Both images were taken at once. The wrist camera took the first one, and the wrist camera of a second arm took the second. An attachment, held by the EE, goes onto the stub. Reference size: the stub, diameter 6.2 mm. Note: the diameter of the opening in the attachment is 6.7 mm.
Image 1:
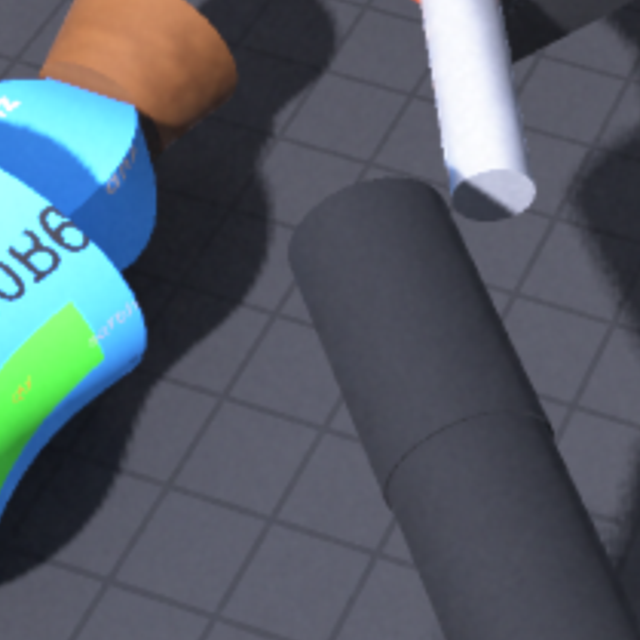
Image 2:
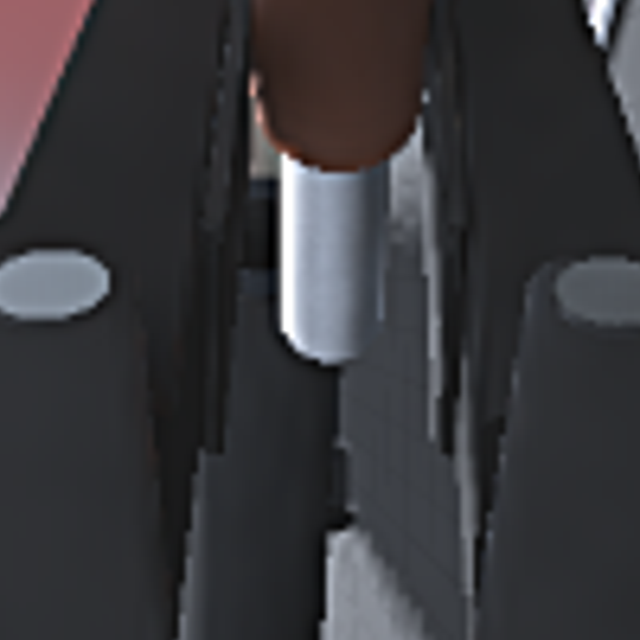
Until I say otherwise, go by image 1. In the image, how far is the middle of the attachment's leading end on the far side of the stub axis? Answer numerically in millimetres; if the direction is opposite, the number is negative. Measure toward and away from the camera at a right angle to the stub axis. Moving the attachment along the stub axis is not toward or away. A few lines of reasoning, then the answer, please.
Image 1: leading end at (367, 232), stub at (493, 195)
Image 2: leading end at (260, 234), stub at (332, 316)
Let g be the gap along the axis, d the offset away from image 1's camera, and s the offset to the right in image 1
s ≈ -9.3 mm
In image 1 it looks 1.2 mm out along the axis: 0.79 g + 0.61 d + 0.02 s = 1.2
In image 2 it looks -5.0 mm across the axis (right is positive): 1.0 d + 0.06 s = -5.0
Solving: g = 5.2 mm, d = -4.4 mm
Final answer: -4.4

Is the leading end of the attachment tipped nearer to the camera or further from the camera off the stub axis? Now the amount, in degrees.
further, 2°

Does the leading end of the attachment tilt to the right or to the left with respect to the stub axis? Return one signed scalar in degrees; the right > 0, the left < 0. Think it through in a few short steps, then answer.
Leading end at (367, 232)
30 mm back along its center line: (521, 584)
If it were straight, that would be at (415, 620)
The difference has a component of 110.8 px to the right
At about 16.38 px/mm, that's 110.8 / 16.38 = 6.8 mm
Its back end leans asin(6.8 / 30) = 13° that way, so its leading end points to the left
Final answer: -13
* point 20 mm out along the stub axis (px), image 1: (532, 424)
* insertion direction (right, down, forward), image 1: [-0.21, -0.81, 0.55]
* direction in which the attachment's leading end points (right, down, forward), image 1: [-0.43, -0.74, 0.52]
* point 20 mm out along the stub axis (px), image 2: (328, 465)
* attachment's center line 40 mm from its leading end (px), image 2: (251, 613)
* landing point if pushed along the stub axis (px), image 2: (260, 192)
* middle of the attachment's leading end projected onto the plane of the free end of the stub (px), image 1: (360, 175)

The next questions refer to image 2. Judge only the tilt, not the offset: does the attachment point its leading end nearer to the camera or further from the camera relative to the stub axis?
further

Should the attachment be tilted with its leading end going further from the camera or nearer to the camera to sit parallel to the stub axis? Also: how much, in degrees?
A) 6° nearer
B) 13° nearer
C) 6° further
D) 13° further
B
